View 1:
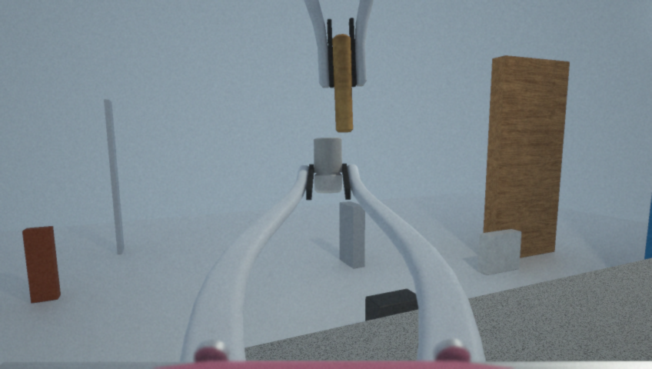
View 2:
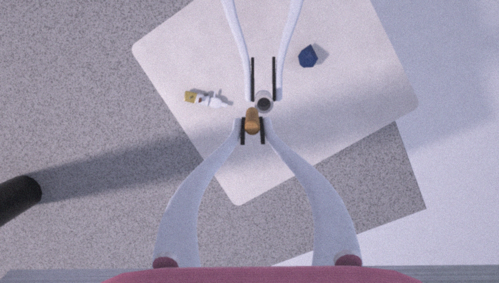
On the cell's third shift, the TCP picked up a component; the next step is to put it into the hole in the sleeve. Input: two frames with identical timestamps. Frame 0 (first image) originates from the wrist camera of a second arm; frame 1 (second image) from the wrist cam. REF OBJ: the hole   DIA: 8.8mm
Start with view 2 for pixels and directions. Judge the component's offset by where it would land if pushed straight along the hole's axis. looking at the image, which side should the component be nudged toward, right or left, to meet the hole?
right

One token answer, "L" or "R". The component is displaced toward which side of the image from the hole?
L

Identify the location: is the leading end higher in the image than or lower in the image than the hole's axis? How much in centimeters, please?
0.51 cm lower
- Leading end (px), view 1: (344, 132)
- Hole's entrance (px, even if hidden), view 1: (327, 138)
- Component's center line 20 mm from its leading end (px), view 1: (343, 87)
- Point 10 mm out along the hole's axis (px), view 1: (327, 115)
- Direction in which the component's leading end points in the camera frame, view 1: [0.04, 1.00, 0.09]
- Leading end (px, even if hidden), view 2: (252, 112)
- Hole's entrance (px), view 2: (263, 104)
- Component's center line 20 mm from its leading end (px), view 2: (252, 119)
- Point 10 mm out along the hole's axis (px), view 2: (264, 107)
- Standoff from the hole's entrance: 0.31 cm
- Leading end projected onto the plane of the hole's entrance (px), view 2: (252, 111)
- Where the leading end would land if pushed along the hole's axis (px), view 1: (344, 139)
